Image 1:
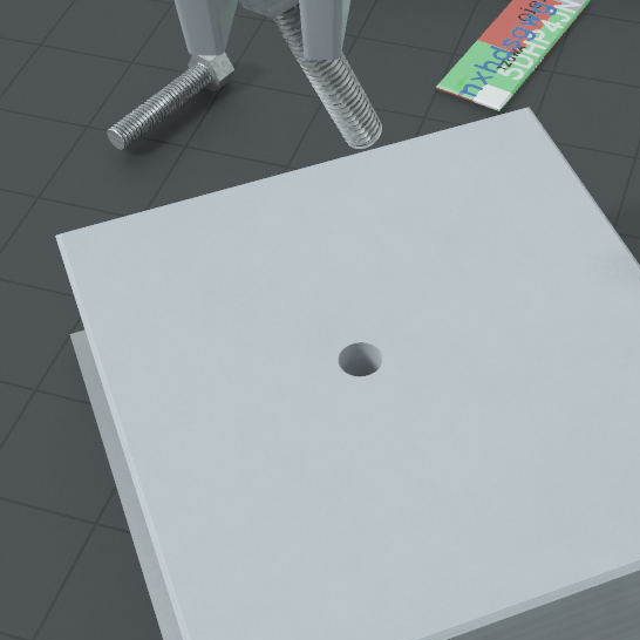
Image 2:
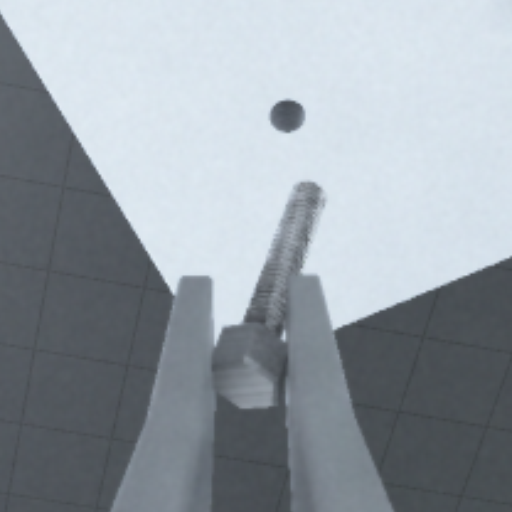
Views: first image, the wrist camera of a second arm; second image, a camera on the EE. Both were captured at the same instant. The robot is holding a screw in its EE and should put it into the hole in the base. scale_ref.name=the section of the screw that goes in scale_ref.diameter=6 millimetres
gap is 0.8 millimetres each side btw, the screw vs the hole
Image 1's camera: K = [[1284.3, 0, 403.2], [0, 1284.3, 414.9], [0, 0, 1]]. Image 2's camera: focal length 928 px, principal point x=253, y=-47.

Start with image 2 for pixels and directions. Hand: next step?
Tilt the screw's rear end 18 degrees to the right and 10 degrees toward the viewer, pivoting on its tip. Shift the screw 2.4 mm to the left and 7.8 mm away from the viewer. Then push it straight in.
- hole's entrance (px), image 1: x=360, y=359
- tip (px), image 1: x=364, y=133
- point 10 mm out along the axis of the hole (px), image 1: x=357, y=320
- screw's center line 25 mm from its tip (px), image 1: x=297, y=16
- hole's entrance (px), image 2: x=287, y=116
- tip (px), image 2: x=309, y=193
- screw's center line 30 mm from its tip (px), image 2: x=257, y=344
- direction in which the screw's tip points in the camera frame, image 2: [0.29, -0.47, 0.84]
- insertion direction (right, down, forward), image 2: [-0.01, -0.30, 0.95]
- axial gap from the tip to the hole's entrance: 42.5 mm
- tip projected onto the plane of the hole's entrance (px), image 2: x=295, y=81
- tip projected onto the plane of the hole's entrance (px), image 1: x=374, y=324

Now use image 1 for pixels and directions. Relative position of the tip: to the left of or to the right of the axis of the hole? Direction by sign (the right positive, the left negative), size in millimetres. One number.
2.7

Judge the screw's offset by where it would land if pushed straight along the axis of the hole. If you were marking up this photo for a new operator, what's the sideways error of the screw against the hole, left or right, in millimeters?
Right, 2.7 mm

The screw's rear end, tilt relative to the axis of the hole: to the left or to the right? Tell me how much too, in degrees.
left, 19 degrees
